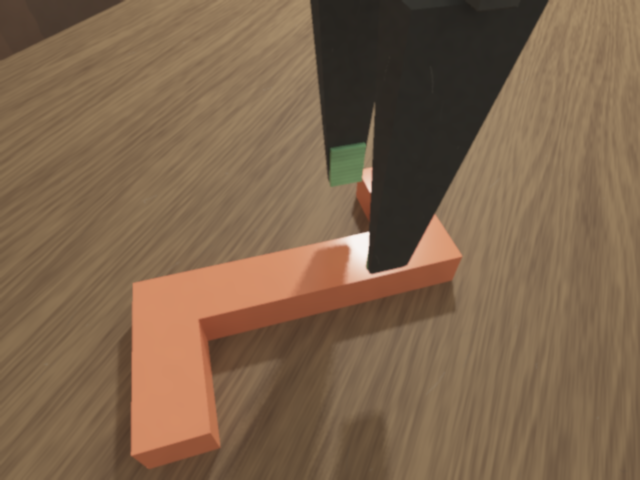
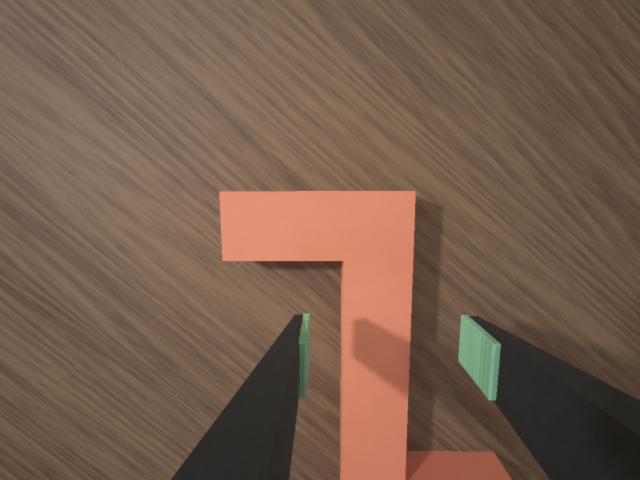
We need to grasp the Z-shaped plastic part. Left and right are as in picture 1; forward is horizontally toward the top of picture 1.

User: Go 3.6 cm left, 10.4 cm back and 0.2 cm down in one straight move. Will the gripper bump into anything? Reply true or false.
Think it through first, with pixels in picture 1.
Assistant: Path of the gripper's tip: [363, 220] to [274, 456]
Height above the table: 4.8 cm to 4.6 cm
Nothing is in the way.
Answer: false
